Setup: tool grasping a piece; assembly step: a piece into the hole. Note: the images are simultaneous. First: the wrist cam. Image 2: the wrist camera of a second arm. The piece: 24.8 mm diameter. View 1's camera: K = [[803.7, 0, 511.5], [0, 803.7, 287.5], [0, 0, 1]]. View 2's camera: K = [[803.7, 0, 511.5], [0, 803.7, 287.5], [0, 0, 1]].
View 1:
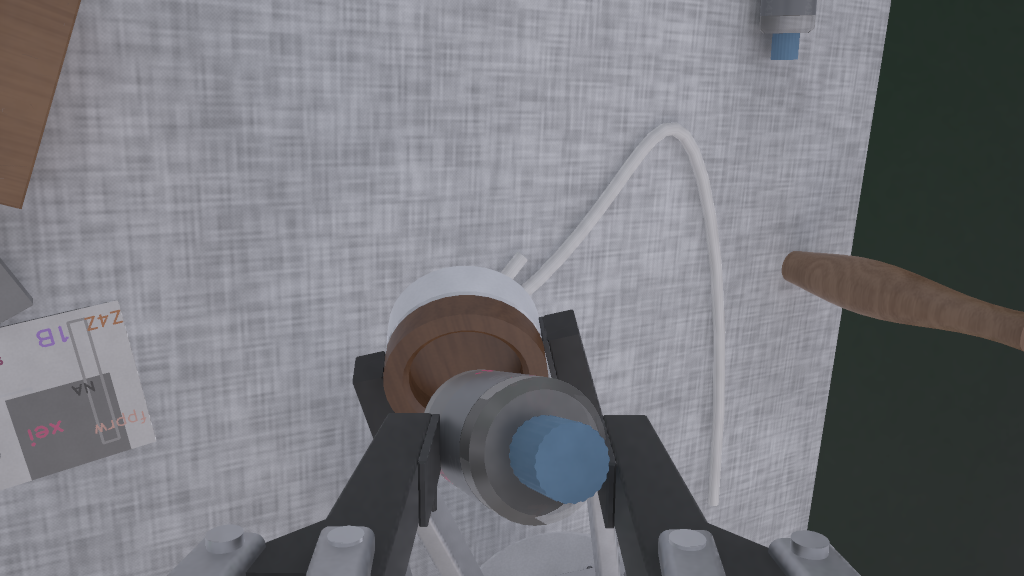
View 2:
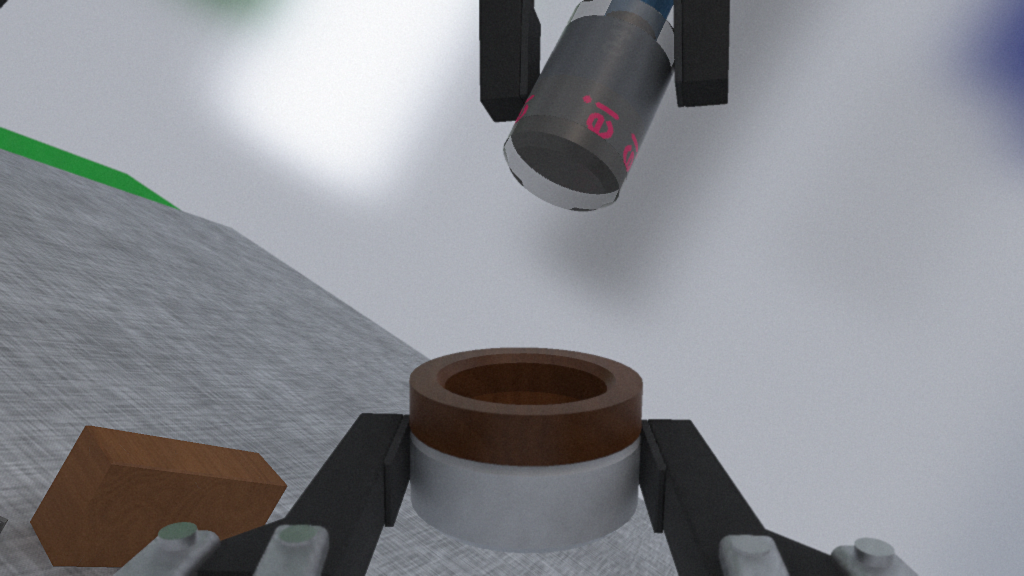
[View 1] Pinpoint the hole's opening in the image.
(466, 381)

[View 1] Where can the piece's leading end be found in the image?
(476, 427)

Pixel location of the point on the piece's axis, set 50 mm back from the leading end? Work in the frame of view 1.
(569, 461)

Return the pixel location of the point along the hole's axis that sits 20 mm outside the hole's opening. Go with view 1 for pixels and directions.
(468, 435)

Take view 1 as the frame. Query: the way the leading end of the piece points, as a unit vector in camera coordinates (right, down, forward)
[-0.33, 0.06, 0.94]

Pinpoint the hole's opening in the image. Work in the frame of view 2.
(525, 376)

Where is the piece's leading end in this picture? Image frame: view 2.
(556, 180)

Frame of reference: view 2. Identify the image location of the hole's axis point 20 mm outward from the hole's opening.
(527, 269)

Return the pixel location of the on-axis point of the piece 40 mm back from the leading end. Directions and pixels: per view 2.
(629, 30)

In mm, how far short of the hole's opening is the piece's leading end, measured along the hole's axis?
35.3 mm

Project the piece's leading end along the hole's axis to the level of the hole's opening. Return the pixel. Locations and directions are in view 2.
(552, 354)

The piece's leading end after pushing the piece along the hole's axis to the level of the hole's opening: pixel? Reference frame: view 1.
(471, 330)

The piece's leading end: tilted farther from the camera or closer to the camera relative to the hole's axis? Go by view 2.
Closer

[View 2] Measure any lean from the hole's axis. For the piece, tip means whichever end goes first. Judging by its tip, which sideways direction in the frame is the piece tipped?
Left

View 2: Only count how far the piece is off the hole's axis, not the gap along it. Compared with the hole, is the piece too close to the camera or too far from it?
Too far

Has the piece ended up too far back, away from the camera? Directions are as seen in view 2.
Yes

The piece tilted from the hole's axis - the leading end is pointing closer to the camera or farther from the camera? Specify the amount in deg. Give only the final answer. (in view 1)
Farther, 36°
